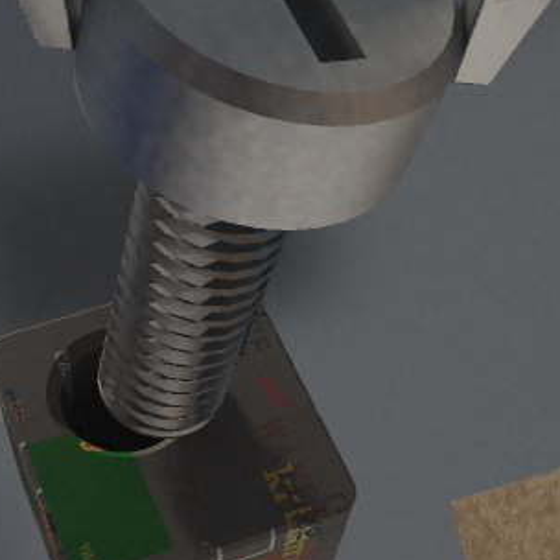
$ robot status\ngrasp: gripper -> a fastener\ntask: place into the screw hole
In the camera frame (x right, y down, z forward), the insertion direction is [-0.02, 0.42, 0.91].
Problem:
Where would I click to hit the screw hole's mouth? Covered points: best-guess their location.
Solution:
(123, 389)

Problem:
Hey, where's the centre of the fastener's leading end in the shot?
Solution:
(159, 387)

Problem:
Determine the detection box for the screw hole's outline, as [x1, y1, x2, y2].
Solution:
[58, 336, 188, 446]

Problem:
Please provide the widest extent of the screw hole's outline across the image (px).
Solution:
130 px

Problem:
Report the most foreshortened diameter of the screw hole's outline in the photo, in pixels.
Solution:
109 px

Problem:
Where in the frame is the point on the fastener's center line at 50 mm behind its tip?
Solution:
(236, 133)

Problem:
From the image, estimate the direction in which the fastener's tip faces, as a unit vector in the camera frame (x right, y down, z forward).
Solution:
[-0.20, 0.45, 0.87]

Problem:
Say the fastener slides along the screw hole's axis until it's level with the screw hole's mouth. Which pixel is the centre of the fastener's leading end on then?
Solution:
(159, 395)

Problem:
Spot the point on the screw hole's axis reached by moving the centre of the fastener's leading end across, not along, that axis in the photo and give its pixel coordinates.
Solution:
(123, 382)

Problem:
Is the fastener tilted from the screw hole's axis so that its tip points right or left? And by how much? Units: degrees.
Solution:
Left, 11°

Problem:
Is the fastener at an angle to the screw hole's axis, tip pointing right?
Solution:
No

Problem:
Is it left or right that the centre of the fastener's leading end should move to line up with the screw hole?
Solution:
Left

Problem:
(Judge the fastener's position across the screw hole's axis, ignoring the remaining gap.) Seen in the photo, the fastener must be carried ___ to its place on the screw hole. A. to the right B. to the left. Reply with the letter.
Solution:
B

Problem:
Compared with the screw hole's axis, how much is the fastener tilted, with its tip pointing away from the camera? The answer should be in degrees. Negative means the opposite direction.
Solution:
-1

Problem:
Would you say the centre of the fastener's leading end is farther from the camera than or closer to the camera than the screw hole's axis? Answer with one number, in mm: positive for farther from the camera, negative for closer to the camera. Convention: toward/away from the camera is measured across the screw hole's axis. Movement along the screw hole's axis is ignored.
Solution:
-1
